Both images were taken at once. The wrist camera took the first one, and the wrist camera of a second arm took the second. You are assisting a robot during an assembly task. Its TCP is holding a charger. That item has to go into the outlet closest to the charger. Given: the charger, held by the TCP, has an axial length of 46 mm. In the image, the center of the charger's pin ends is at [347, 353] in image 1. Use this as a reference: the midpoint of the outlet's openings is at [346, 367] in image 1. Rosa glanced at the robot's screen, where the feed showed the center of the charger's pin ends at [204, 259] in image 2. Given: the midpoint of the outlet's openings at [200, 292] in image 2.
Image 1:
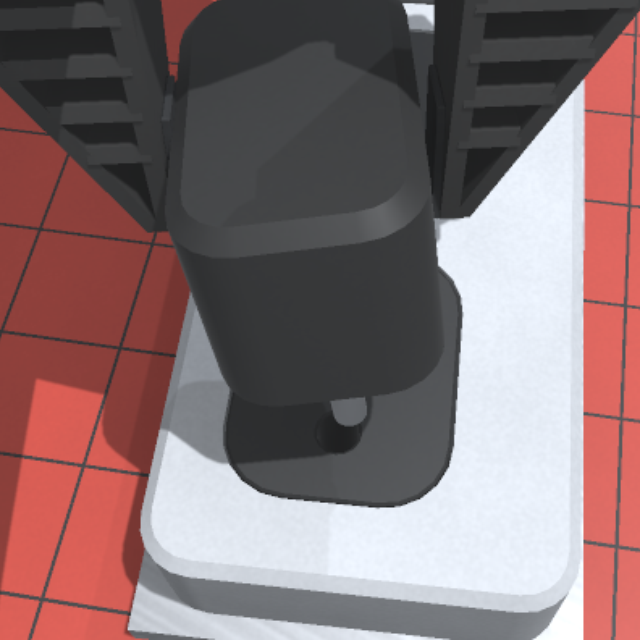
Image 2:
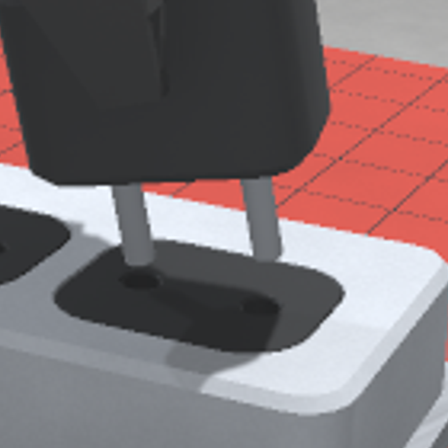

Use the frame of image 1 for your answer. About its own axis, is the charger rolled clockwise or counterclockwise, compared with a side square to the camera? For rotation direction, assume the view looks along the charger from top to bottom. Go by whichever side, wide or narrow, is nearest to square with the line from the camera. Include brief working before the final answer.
Across its bottom, its midline runs from [331, 355] to [362, 352]
Square to the camera, that would run from [332, 357] to [362, 350]
So it's rolled about 7° clockwise
=> Clockwise

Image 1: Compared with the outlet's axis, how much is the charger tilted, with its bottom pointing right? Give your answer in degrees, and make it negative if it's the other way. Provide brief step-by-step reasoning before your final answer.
Bottom at [347, 353]
30 mm back along its center line: [314, 199]
If it were straight, that would be at [339, 234]
The difference has a component of 22.8 px left
At about 8.93 px/mm, that's 22.8 / 8.93 = 2.6 mm
Its top leans asin(2.6 / 30) = 5° that way, so its bottom points right
=> +5

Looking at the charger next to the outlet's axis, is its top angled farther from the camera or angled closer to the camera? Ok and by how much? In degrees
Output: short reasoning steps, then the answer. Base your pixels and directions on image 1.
Bottom at [347, 353]
30 mm back along its center line: [314, 199]
If it were straight, that would be at [339, 234]
The difference has a component of 39.1 px farther from the camera
At about 7.45 px/mm, that's 39.1 / 7.45 = 5.2 mm
Its top leans asin(5.2 / 30) = 10° that way, so its bottom points closer to the camera
=> 10° farther

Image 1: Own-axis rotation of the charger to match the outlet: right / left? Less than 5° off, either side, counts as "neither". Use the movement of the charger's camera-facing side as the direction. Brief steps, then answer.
Across its bottom, its midline runs from [331, 355] to [362, 352]
Matched to the outlet, that would run from [332, 353] to [362, 354]
So it's rolled about 10° right
=> Left

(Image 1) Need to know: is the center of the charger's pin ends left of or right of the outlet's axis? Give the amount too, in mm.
0.2 mm right

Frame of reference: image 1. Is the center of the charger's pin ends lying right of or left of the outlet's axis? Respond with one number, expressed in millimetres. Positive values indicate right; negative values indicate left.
+0.2

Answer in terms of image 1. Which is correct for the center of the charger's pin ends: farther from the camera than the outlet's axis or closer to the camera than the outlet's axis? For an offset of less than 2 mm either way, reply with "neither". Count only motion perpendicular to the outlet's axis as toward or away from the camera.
neither
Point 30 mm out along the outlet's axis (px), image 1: [339, 255]
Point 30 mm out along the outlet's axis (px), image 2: [206, 95]
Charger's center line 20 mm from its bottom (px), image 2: [181, 132]
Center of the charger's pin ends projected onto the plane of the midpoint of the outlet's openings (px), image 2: [203, 292]
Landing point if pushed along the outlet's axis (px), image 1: [348, 370]
